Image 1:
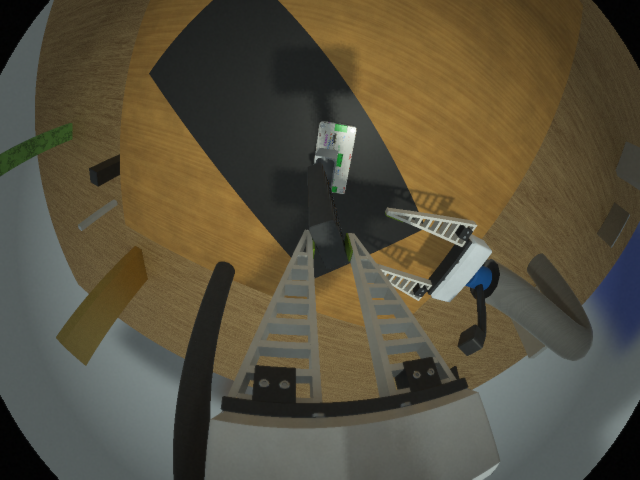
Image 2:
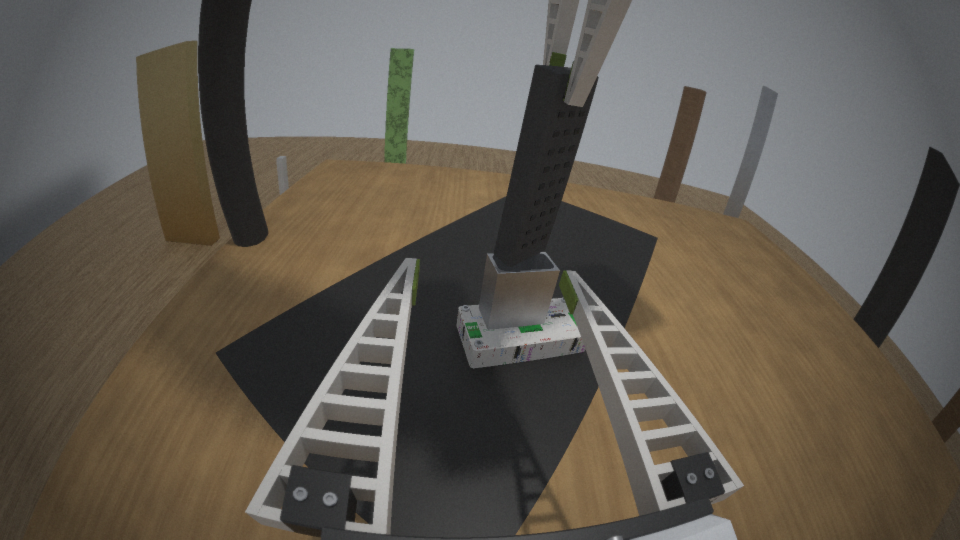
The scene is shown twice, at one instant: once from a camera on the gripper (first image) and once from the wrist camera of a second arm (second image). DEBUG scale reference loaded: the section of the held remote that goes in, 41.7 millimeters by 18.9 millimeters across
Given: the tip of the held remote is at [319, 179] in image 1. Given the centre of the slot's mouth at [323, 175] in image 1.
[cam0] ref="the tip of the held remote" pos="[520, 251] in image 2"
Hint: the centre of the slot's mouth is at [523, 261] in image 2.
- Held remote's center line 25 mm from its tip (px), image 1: [320, 186]
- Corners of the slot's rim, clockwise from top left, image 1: [316, 157], [334, 160], [329, 193], [312, 190]
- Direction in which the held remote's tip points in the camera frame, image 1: [-0.06, -0.57, 0.82]
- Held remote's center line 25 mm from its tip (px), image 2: [527, 225]
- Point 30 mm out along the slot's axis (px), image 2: [531, 226]
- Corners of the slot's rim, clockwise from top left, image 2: [490, 254], [544, 253], [556, 268], [500, 271]
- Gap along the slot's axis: 7 mm
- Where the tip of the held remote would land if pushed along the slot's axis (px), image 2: [518, 259]
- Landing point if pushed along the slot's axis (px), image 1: [320, 177]

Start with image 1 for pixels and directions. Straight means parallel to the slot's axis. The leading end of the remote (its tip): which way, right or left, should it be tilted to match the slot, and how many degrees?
Right, 10°

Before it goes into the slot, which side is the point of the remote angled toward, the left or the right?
It's angled toward the left.

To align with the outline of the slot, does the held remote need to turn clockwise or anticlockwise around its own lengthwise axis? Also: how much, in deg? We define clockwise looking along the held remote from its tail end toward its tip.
26° clockwise

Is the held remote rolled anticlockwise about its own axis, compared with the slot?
Yes

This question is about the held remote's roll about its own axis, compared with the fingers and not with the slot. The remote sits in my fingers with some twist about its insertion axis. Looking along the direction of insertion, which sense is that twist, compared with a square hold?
Counterclockwise

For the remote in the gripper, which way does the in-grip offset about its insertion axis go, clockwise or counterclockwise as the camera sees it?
counterclockwise

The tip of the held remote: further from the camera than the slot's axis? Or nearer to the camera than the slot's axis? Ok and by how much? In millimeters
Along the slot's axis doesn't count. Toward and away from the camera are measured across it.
3 mm further

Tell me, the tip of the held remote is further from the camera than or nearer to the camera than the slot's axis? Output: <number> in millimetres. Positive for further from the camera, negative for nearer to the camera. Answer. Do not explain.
+3
